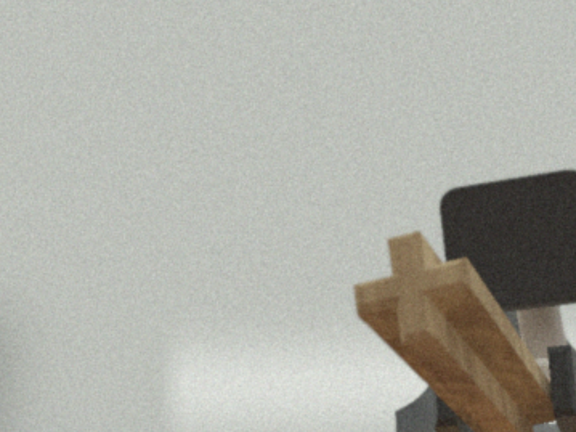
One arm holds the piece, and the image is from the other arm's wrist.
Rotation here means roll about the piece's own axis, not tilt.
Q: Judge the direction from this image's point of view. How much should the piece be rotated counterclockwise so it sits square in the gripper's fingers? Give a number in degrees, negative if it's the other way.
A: -5
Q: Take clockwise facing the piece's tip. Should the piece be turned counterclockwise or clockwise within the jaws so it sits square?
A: Clockwise
